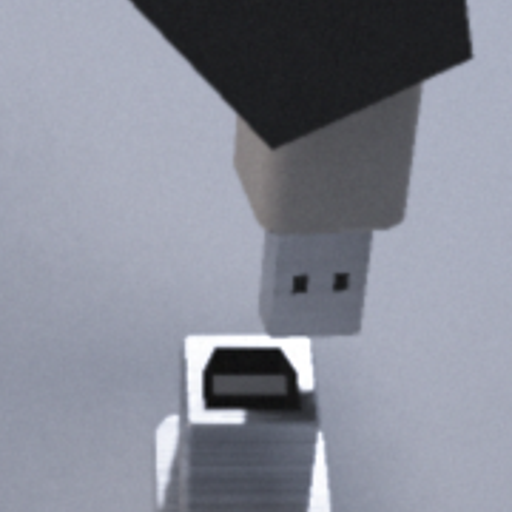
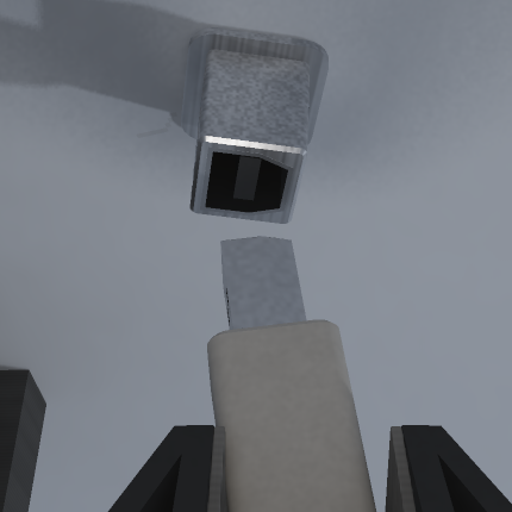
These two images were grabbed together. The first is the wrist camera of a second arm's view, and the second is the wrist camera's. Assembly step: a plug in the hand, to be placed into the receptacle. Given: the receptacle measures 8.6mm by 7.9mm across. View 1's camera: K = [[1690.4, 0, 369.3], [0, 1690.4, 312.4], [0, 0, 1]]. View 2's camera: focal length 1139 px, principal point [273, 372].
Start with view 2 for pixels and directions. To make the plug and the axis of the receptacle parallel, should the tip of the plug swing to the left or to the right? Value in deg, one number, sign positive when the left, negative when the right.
-10

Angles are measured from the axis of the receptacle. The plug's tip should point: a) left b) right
b

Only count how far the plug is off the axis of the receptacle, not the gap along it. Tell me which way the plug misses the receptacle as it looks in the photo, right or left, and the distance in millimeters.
Right, 1 millimeter

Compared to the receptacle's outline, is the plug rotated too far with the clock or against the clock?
against

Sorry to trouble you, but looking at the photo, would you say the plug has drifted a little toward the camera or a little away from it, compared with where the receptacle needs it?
away

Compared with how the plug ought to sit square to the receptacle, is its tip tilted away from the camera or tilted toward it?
Toward it

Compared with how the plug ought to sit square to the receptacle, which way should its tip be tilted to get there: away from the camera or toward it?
Away from the camera
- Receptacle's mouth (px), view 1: [250, 378]
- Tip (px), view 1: [304, 315]
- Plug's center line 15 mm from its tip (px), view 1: [320, 163]
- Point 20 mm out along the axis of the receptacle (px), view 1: [265, 207]
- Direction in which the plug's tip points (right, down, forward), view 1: [-0.11, 0.83, 0.55]
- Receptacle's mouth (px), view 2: [246, 184]
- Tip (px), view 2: [256, 258]
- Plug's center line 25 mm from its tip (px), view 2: [292, 473]
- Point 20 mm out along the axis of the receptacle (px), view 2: [235, 343]
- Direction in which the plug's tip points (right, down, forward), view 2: [-0.14, -0.85, 0.50]
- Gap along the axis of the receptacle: 6 mm
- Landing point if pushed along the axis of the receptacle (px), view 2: [258, 214]
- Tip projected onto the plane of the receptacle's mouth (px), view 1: [299, 363]
